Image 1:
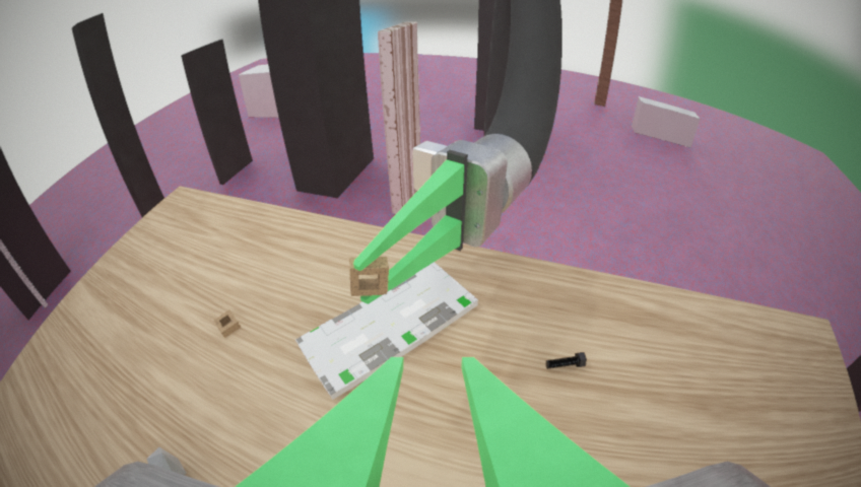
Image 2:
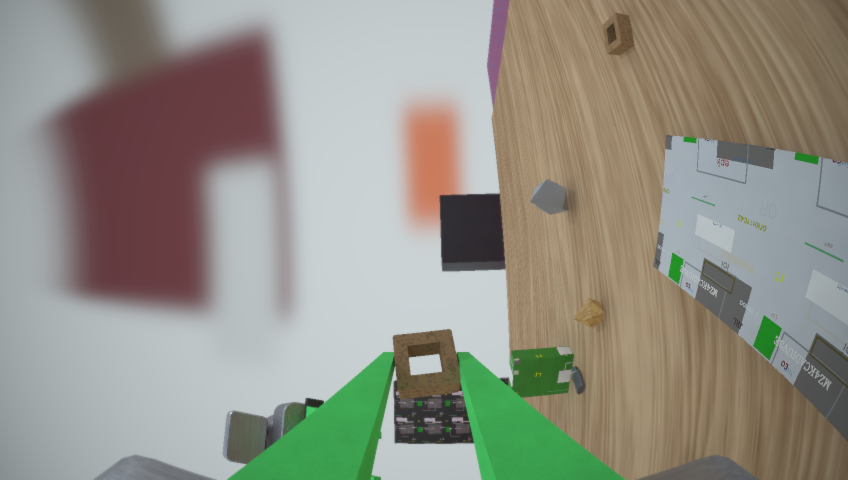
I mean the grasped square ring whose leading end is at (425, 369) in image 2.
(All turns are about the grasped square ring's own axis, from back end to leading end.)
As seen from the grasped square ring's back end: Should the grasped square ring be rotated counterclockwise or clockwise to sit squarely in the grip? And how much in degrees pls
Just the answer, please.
7 degrees clockwise
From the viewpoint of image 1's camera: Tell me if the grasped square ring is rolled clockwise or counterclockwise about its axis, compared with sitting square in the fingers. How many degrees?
7 degrees clockwise
